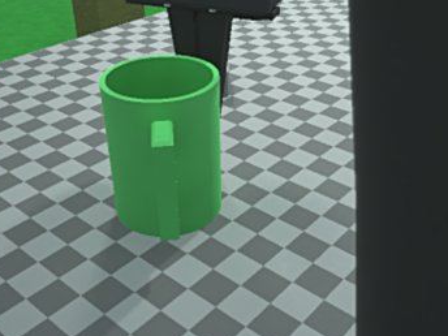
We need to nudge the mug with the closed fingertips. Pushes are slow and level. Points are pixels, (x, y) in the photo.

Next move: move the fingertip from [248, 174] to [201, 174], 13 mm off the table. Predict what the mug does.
It slides, and turns counterclockwise by about 25° (seen from above).

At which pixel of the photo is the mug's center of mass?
[165, 156]
